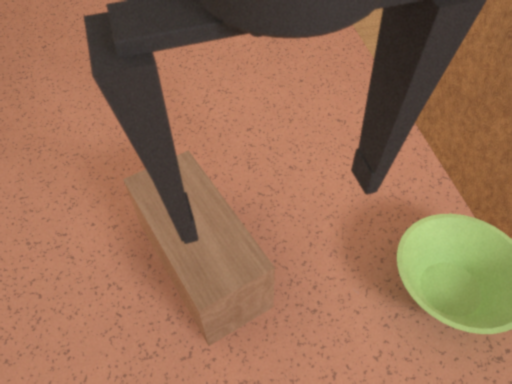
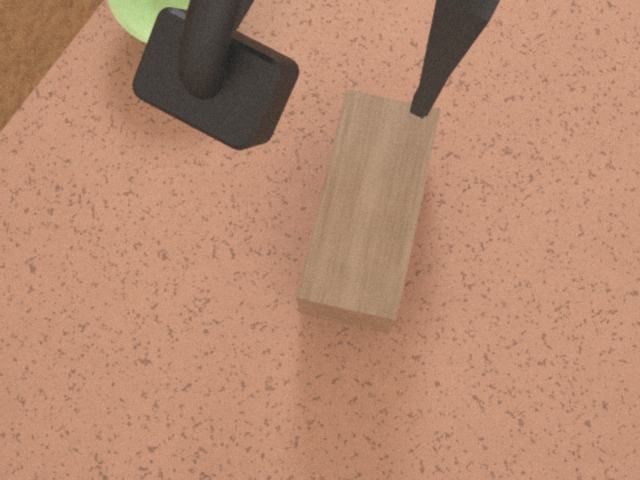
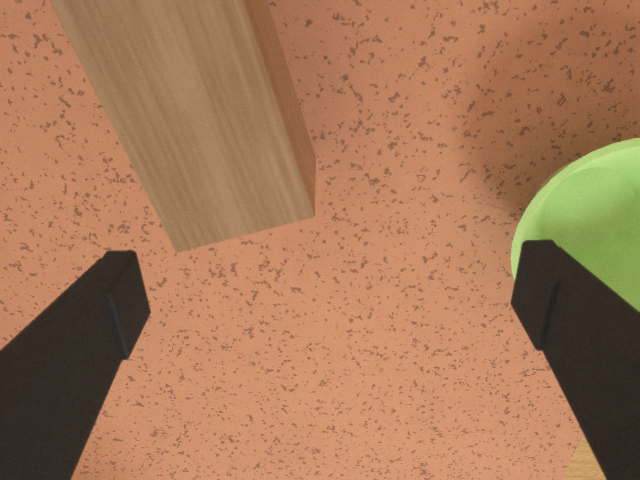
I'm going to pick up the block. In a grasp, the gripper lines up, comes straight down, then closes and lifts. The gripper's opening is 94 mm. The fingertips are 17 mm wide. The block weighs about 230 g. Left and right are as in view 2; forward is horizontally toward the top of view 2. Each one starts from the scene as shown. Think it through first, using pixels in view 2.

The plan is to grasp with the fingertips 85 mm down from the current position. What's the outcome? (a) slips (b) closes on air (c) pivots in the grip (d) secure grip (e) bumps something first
Open fingertips: [261, 88] and [402, 156]
Their height above the table: 28 mm
Way in: a finger hits the block at [401, 150].
Answer: e

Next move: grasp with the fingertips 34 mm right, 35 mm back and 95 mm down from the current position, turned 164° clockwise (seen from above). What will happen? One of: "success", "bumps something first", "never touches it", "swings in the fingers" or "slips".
Open fingertips: [310, 169] and [466, 198]
Their height above the table: 18 mm
Way in: clear.
The fingers overlap it by 42 mm from their tips.
Width at the pads: 54 mm
Once gripped, the pads press on it about 5° from head-on.
Weight: about 230 g
Center of mass: [367, 215], 25 mm horizontally from the middle of where it's gripped
The pads can hold that.
Answer: success

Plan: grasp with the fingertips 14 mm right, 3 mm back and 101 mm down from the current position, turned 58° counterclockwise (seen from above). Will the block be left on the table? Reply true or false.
Open fingertips: [287, 173] and [419, 100]
Their height above the table: 12 mm
Way in: clear.
The fingers overlap it by 48 mm from their tips.
They meet a corner or a slope.
That's too steep for friction to hold.
Answer: true

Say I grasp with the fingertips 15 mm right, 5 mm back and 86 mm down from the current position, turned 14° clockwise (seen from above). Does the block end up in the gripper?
Open fingertips: [297, 82] and [418, 179]
Their height above the table: 27 mm
Way in: a finger hits the block at [414, 173].
Answer: No.

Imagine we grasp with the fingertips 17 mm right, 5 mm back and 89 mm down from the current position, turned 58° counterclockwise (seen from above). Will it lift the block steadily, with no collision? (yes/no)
Open fingertips: [291, 169] and [426, 94]
Their height above the table: 24 mm
Way in: clear.
The fingers overlap it by 36 mm from their tips.
They meet a corner or a slope.
That's too steep for friction to hold.
Answer: no

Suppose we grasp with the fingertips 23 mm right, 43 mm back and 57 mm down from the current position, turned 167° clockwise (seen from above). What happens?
Open fingertips: [290, 156] and [459, 195]
Their height above the table: 56 mm
Way in: clear.
The fingers overlap it by 4 mm from their tips.
Width at the pads: 53 mm
Once gripped, the pads press on it head-on.
Weight: about 230 g
Center of mass: [367, 215], 16 mm horizontally from the middle of where it's gripped
The pads can hold that.
Answer: It's held firmly, and lifts cleanly.

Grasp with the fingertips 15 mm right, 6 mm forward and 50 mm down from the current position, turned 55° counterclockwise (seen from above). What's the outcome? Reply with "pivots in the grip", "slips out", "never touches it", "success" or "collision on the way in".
Open fingertips: [283, 125] and [433, 51]
Their height above the table: 63 mm
Way in: clear.
Between the pads: nothing. They close 3 mm short of it.
Answer: never touches it
